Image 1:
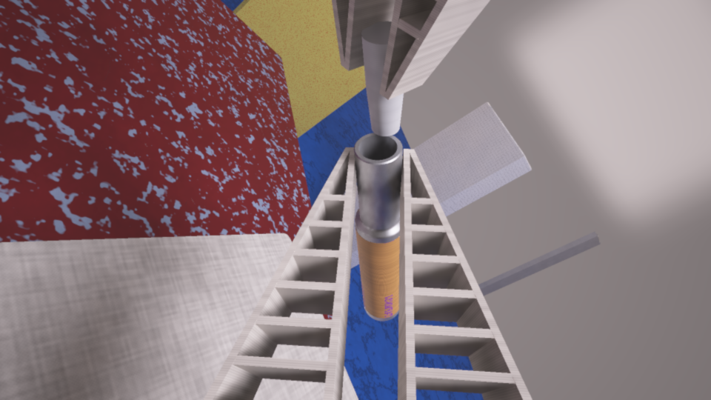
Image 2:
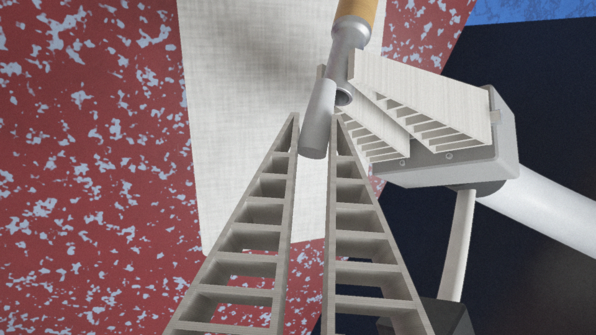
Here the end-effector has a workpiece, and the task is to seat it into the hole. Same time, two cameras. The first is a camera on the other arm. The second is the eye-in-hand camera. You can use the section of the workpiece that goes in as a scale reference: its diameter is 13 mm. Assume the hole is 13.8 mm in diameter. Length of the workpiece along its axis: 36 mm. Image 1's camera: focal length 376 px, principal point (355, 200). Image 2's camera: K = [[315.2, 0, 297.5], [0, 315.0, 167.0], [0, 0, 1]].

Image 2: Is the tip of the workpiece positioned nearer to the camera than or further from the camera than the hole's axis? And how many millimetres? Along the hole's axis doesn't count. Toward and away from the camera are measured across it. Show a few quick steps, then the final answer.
Image 2: tip at (325, 84), hole at (335, 97)
Image 1: tip at (385, 126), hole at (378, 147)
Let g be the gap along the axis, d the offset away from image 2's camera, and s the offset to the right in image 2
s ≈ -6.4 mm
In image 2 it looks -4.8 mm out along the axis: 0.84 g + 0.55 d + 0.01 s = -4.8
In image 1 it looks 7.4 mm out along the axis: 0.76 g - 0.42 d - 0.5 s = 7.4
Solving: g = 0.4 mm, d = -9.2 mm
Answer: 9.2 mm nearer
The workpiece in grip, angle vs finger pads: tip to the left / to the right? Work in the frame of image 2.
Right
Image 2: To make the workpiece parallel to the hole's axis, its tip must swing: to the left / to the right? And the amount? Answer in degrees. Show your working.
Tip at (325, 84)
30 mm back along its center line: (313, 140)
If it were straight, that would be at (311, 139)
The difference has a component of 2.0 px to the right
At about 2.21 px/mm, that's 2.0 / 2.21 = 0.9 mm
Its rear end leans asin(0.9 / 30) = 2° that way, so its tip points to the left
Answer: 2° right
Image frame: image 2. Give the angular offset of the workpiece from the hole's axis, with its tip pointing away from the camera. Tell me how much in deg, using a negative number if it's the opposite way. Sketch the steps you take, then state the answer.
If it were straight, the workpiece would be seen about 55° from end-on
It's seen about 57° from end-on
Its rear end leans 57 - 55 = 2° further from the camera, so its tip points nearer to the camera
Answer: -2
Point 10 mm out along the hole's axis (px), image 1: (377, 124)
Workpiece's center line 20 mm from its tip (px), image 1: (385, 80)
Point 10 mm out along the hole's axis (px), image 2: (331, 114)
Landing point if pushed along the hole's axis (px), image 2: (325, 83)
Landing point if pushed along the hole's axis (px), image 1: (385, 127)
